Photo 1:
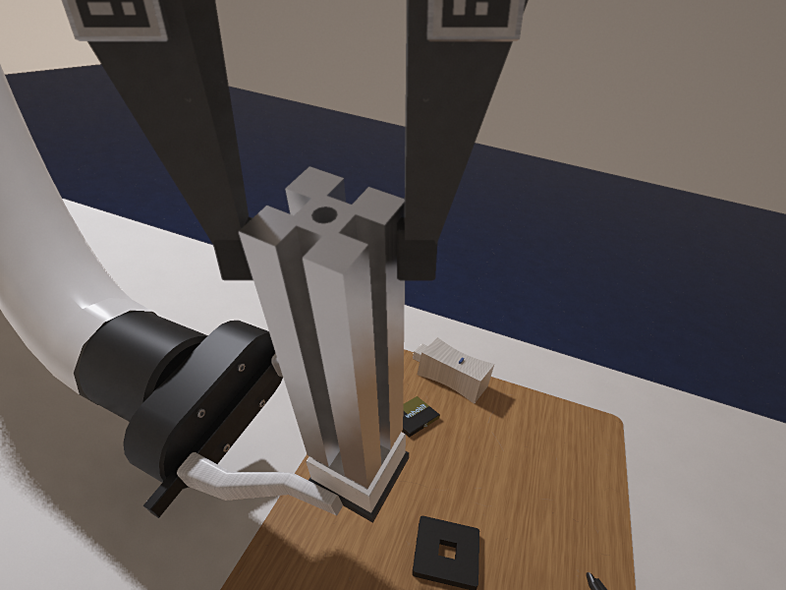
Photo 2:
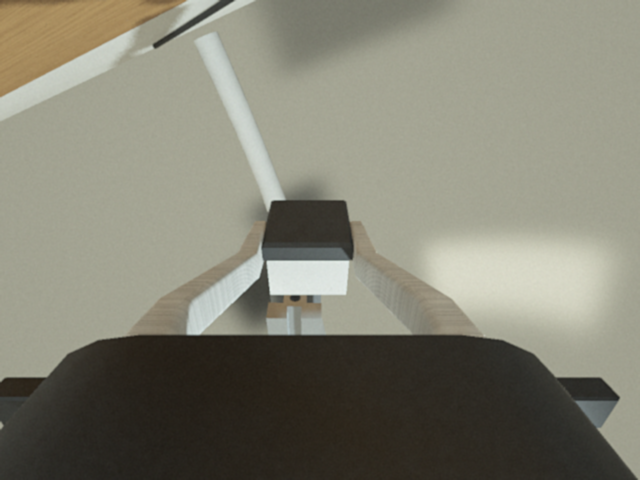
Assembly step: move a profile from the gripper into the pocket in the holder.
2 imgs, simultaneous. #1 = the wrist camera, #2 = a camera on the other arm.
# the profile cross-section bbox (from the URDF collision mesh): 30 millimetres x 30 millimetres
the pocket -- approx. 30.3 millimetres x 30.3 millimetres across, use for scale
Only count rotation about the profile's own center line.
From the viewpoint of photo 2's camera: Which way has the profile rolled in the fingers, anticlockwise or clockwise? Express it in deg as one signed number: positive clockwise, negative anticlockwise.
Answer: -29
